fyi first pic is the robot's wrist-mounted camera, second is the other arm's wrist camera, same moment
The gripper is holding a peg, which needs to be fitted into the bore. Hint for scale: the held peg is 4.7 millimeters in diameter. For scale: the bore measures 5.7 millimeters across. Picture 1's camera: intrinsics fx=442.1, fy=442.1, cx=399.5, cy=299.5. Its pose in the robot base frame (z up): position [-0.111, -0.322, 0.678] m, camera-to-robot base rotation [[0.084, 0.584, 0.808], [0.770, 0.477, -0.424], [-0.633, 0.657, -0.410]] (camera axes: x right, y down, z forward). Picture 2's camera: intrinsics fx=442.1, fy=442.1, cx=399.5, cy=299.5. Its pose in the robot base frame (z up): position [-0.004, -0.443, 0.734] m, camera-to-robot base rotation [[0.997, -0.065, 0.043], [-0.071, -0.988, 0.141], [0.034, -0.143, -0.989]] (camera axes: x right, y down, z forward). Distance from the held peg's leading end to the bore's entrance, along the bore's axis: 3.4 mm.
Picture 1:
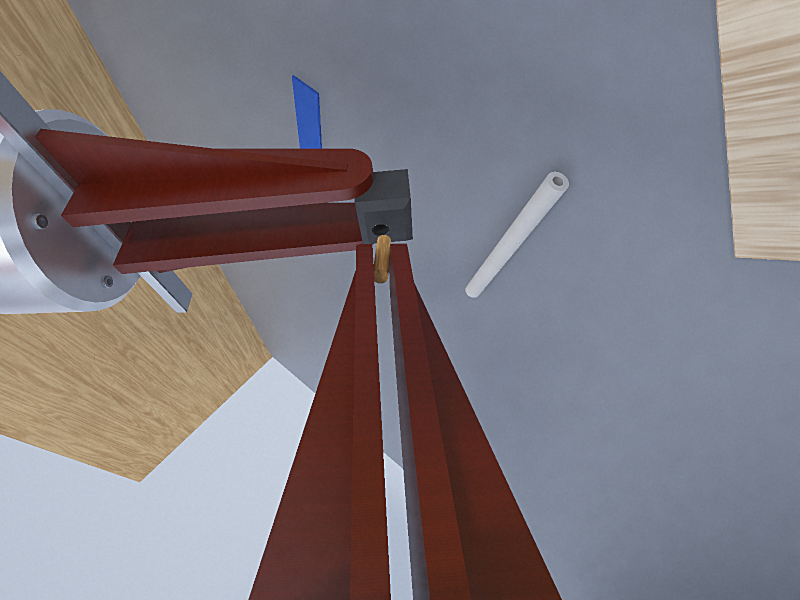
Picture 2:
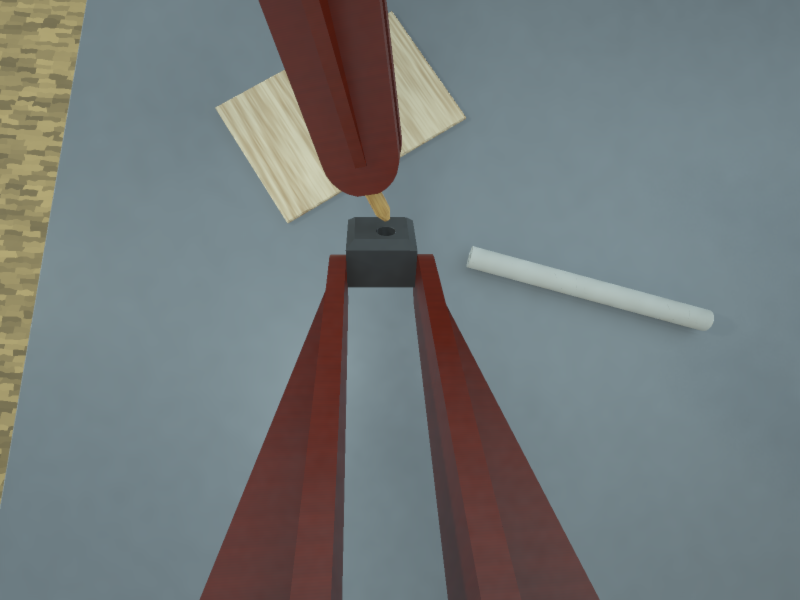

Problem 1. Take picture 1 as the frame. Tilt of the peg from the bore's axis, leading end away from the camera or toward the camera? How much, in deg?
away, 26°
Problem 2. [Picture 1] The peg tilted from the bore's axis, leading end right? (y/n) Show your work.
Leading end at [384, 237]
20 mm back along its center line: [381, 264]
If it were straight, that would be at [387, 285]
The difference has a component of 4.6 px left
At about 3.21 px/mm, that's 4.6 / 3.21 = 1.4 mm
Its tail end leans asin(1.4 / 20) = 4° that way, so its leading end points right
Final answer: yes
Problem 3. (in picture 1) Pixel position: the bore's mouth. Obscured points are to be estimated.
[380, 230]
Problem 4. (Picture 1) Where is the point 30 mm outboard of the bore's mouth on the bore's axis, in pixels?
[384, 303]
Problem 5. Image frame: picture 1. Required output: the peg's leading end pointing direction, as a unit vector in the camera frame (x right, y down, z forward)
[0.02, -0.53, 0.85]
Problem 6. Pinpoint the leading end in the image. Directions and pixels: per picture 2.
[386, 219]
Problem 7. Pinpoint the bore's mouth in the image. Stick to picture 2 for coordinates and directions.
[386, 230]
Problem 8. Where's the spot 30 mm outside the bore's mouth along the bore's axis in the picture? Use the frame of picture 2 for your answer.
[388, 129]
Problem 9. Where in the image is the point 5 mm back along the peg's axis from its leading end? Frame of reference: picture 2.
[379, 205]
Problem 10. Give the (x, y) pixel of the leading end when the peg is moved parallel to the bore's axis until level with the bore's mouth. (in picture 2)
[386, 228]
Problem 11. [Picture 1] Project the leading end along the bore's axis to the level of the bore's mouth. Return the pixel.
[384, 230]
